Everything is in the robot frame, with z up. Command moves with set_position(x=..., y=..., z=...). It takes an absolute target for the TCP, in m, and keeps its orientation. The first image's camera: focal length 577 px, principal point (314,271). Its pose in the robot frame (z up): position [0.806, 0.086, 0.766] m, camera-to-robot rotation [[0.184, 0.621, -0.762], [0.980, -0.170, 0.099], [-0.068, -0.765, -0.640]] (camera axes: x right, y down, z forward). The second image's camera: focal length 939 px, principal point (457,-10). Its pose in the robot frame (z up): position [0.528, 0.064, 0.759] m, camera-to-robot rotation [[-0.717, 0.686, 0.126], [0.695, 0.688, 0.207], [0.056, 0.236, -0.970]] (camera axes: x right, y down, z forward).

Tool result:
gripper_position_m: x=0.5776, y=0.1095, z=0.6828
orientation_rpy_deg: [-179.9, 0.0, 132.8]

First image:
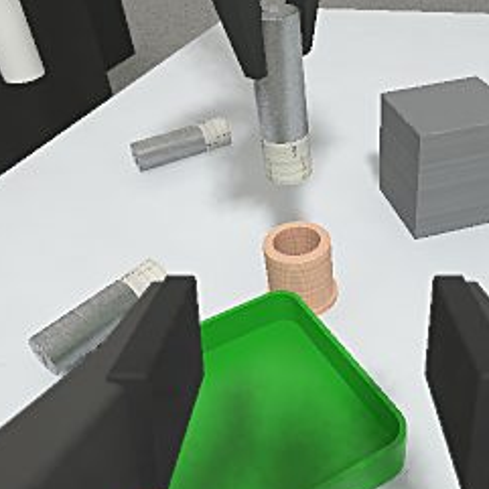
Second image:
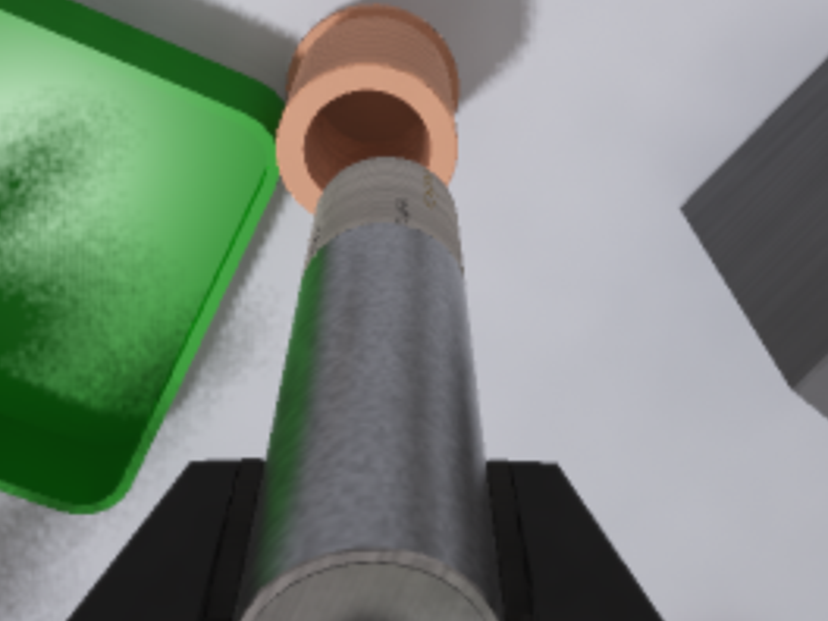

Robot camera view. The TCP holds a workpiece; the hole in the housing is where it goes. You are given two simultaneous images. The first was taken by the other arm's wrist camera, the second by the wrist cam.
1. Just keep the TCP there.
set_position(x=0.5776, y=0.1095, z=0.6828)
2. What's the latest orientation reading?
[-179.9, 0.0, 132.8]
